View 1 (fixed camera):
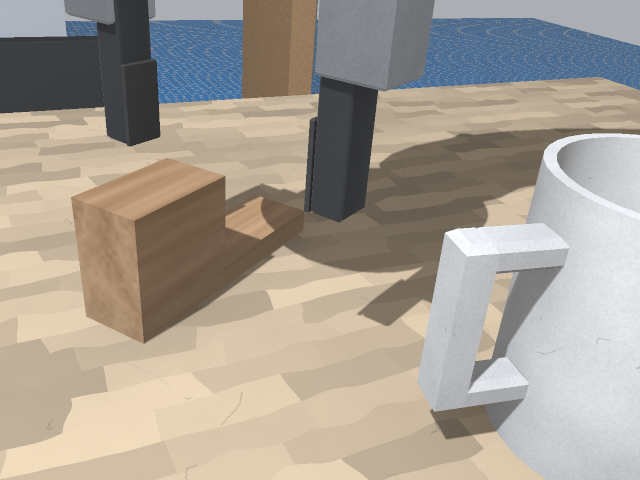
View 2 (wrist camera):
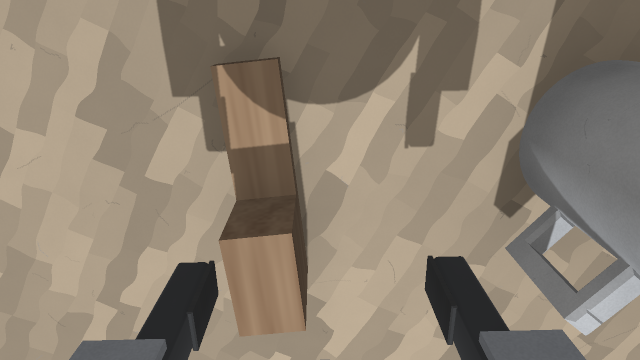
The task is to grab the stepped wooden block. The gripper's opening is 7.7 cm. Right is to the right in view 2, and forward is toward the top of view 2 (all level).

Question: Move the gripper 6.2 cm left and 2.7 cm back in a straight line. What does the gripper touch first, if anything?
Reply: Nothing
